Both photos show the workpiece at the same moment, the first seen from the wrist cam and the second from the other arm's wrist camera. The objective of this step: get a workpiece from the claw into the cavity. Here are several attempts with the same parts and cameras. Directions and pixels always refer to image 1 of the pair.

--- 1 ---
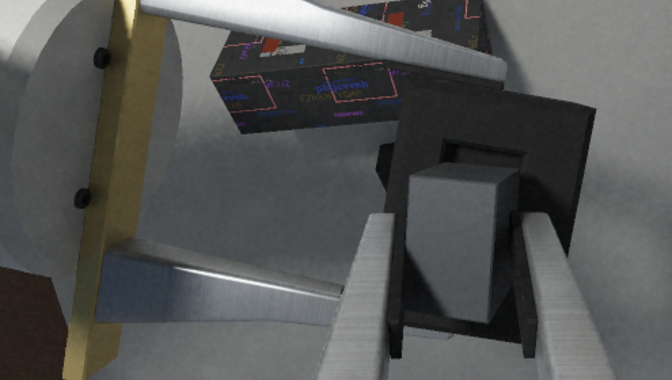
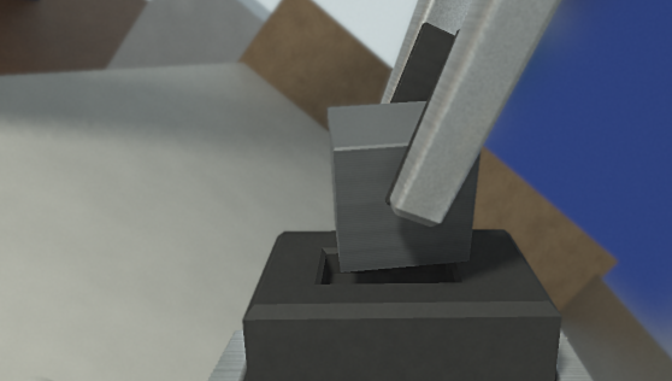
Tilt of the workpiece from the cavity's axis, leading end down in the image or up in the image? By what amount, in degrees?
3° down
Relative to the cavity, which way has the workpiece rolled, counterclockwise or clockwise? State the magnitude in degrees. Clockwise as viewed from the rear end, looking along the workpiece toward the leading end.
6° counterclockwise
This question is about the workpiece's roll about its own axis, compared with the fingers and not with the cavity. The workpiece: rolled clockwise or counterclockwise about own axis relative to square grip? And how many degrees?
4° clockwise
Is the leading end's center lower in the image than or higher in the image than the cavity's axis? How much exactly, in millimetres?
2.4 mm lower

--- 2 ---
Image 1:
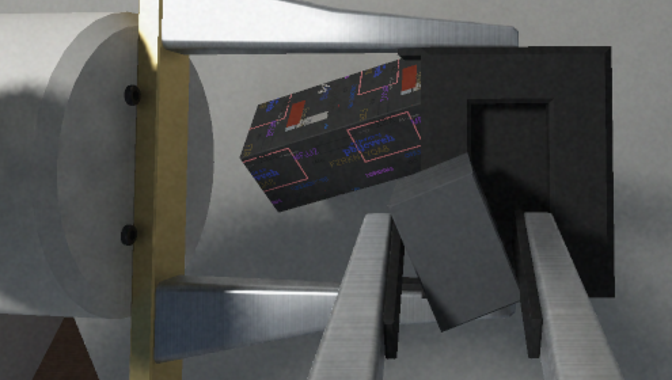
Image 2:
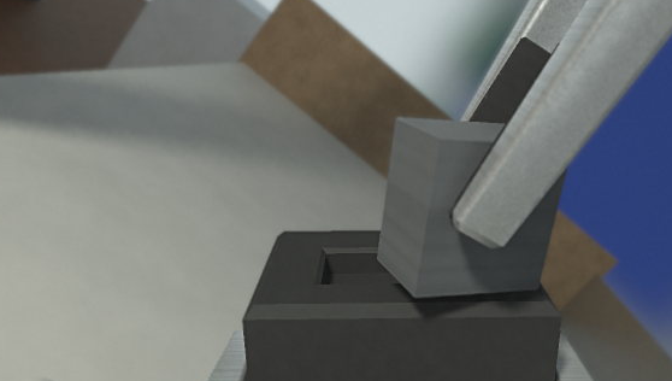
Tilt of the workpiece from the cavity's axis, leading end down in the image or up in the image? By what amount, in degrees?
8° up
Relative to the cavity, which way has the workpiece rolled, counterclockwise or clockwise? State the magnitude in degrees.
22° counterclockwise
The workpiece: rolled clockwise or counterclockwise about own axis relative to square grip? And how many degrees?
22° counterclockwise
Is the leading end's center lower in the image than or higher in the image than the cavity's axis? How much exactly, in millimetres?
11.9 mm lower

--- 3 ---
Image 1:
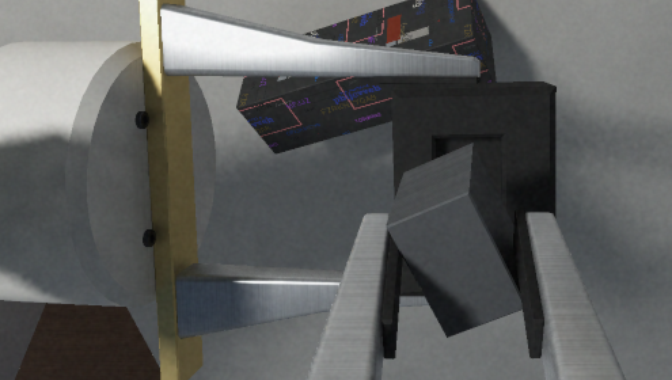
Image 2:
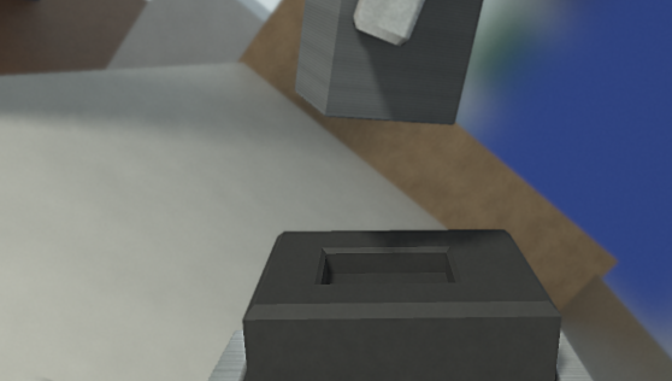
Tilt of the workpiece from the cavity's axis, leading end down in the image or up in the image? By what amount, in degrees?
10° up
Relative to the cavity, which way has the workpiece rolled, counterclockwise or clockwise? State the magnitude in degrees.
24° counterclockwise
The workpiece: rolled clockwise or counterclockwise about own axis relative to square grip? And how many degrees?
26° counterclockwise
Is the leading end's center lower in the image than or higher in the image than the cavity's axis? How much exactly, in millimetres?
2.3 mm higher

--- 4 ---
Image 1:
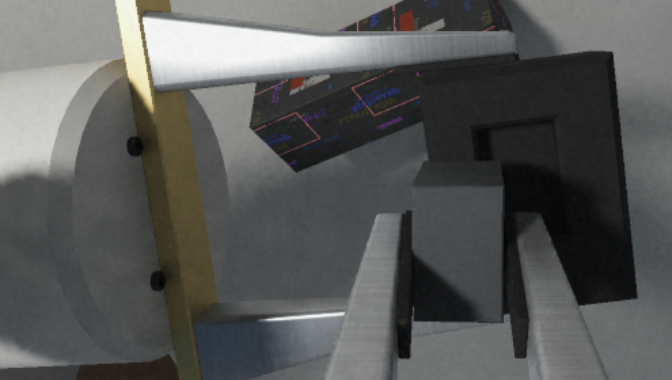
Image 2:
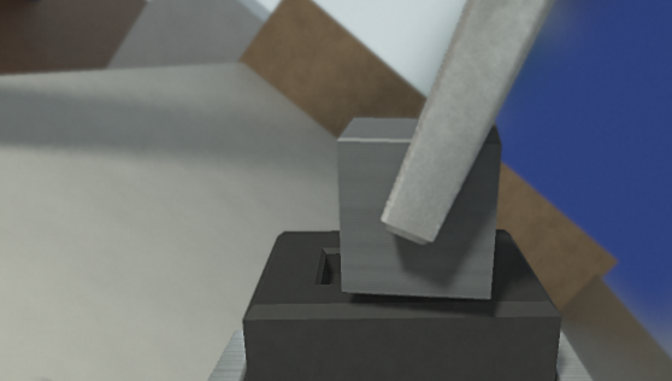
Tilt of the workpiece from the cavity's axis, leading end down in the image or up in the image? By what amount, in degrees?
0°
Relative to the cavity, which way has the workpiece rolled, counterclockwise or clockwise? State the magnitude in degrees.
7° clockwise
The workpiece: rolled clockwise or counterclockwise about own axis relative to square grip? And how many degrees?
0°
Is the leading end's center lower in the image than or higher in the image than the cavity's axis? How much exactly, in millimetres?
6.7 mm lower

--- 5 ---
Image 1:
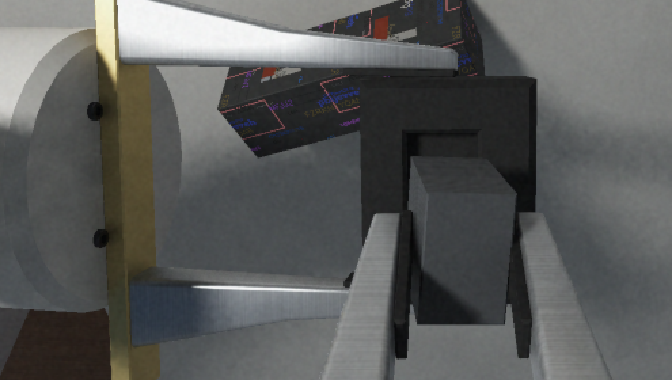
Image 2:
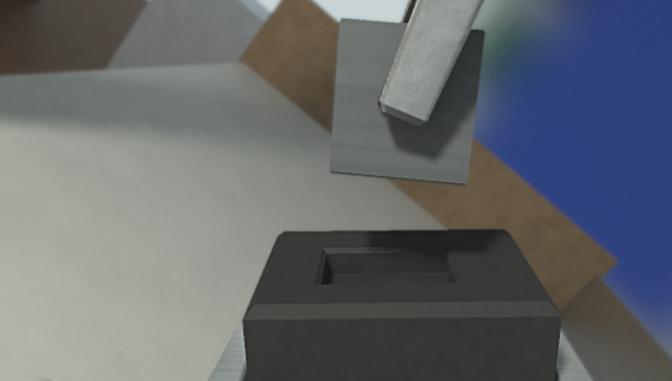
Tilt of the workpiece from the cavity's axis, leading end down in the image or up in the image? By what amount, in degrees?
5° up
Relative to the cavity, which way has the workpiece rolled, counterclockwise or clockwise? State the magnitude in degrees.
4° clockwise
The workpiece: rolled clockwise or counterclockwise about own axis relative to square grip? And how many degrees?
4° clockwise
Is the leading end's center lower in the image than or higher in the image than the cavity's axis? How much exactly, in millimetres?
2.1 mm lower
